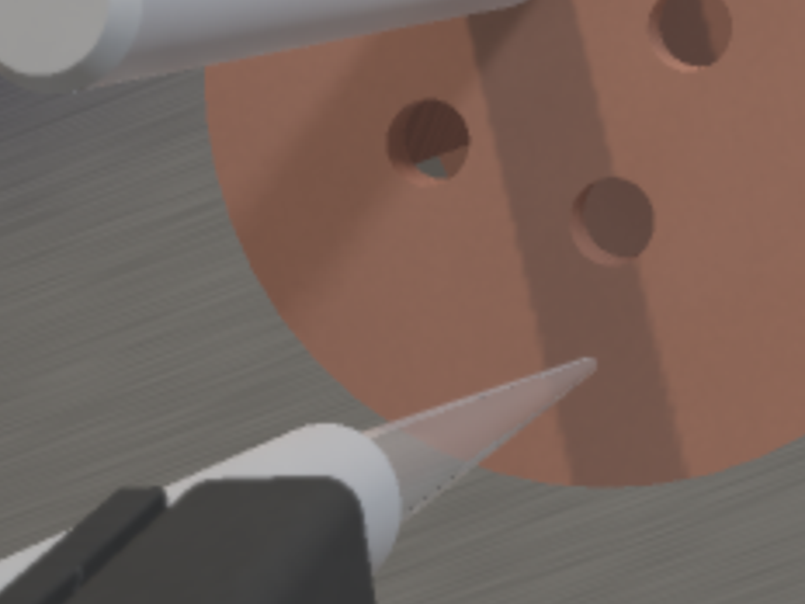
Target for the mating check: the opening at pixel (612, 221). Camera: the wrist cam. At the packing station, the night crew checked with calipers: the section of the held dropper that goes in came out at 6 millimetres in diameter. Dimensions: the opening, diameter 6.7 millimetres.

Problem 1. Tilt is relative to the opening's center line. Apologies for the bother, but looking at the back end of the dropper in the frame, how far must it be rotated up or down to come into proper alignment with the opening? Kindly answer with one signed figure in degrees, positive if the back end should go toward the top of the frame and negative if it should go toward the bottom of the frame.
-4.6°
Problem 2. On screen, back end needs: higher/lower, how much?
Lower, 4.6°
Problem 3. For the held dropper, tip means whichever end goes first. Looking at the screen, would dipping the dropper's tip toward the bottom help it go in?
No
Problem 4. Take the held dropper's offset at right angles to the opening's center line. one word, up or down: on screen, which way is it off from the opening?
down
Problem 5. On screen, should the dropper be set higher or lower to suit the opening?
higher
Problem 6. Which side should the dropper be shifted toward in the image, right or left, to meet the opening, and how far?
Left, 0.8 mm
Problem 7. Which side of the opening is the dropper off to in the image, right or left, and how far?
Right, 0.8 mm
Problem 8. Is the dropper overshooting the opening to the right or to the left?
right
